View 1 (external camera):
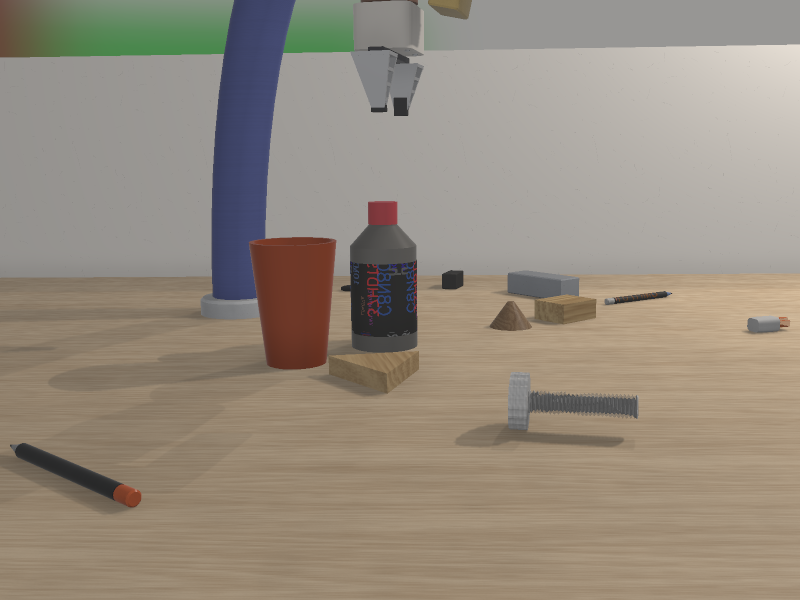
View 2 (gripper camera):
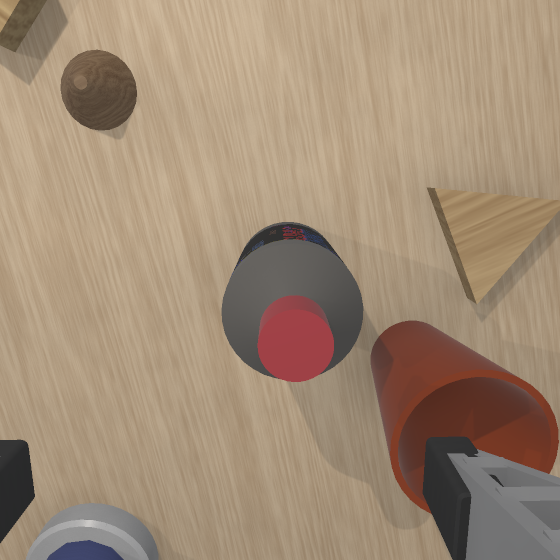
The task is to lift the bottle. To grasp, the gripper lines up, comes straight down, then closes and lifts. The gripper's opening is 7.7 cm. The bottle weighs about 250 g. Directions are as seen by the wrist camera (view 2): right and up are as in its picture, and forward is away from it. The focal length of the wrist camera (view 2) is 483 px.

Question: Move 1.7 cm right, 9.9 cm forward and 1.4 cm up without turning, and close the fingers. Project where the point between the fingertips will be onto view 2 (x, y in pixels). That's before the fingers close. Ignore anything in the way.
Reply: [297, 336]

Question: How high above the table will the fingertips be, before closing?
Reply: 12.1 cm

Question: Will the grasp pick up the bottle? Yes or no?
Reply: Yes
